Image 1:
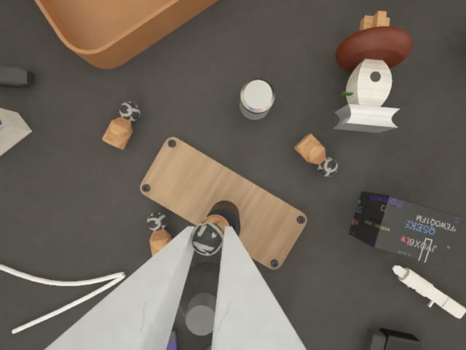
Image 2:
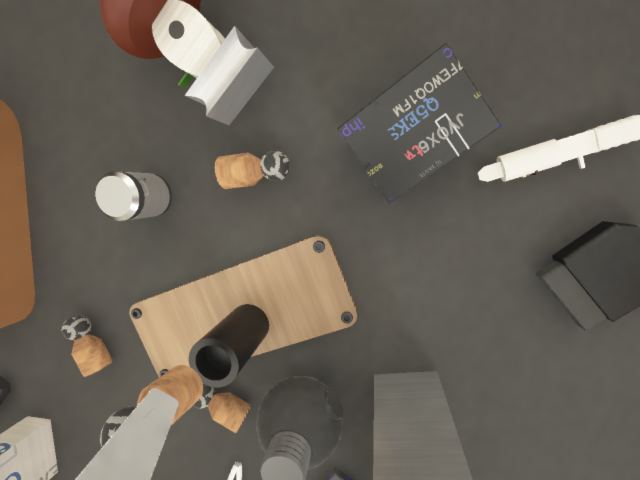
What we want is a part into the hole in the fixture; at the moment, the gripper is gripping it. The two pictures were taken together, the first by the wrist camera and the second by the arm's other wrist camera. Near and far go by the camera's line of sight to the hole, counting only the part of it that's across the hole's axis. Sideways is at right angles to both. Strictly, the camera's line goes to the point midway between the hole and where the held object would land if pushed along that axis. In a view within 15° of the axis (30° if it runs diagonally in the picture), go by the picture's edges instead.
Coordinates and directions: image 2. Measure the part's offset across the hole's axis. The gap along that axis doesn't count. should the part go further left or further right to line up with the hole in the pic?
further right
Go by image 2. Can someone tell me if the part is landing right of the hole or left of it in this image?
It's landing left of it.
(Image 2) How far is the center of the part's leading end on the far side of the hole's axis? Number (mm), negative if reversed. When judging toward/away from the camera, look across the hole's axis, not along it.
3.0
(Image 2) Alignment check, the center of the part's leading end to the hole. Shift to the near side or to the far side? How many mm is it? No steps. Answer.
Near side, 3.0 mm
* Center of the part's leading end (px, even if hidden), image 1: (215, 229)
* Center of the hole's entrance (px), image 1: (221, 227)
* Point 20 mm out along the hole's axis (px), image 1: (219, 236)
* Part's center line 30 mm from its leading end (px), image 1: (206, 239)
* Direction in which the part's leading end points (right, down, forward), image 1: [0.03, 0.06, 1.00]
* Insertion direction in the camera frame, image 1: [0.00, -0.03, 1.00]
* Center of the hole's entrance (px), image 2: (213, 363)
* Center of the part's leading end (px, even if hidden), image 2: (185, 383)
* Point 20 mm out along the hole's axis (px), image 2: (186, 391)
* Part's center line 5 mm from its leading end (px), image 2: (177, 390)
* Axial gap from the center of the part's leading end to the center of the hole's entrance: 14.5 mm
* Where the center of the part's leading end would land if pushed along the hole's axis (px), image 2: (205, 363)
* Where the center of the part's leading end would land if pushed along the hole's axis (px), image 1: (217, 223)
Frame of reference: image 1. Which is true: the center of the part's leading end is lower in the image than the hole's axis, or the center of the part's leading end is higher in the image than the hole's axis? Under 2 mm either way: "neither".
Higher
